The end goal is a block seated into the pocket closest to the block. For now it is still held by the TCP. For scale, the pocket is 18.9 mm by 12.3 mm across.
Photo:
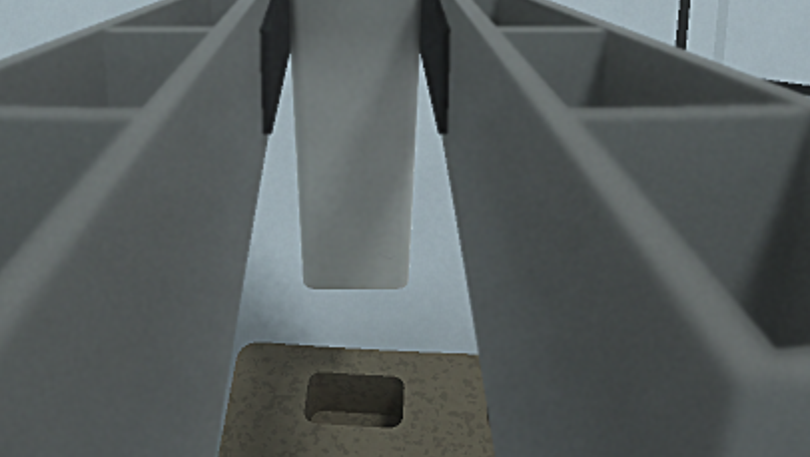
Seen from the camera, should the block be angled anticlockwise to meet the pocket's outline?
No

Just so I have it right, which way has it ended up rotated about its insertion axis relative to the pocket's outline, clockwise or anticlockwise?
Anticlockwise

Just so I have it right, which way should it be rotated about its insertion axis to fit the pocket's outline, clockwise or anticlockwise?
Clockwise

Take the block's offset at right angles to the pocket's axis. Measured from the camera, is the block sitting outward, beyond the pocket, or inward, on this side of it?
Outward
